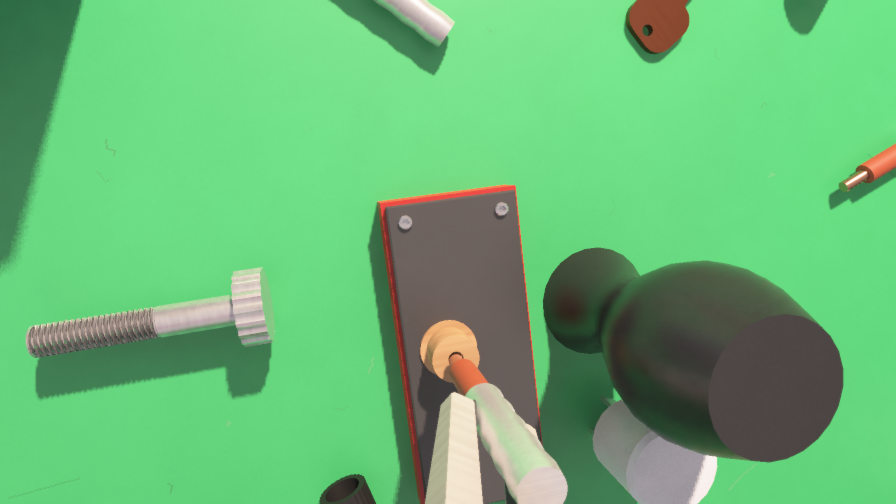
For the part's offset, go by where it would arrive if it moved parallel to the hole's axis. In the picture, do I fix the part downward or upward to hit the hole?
Fix it downward in the picture.

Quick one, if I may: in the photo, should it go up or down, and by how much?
Down, 0.6 mm

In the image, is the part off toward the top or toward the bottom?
Top

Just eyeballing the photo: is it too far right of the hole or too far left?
It's too far left.
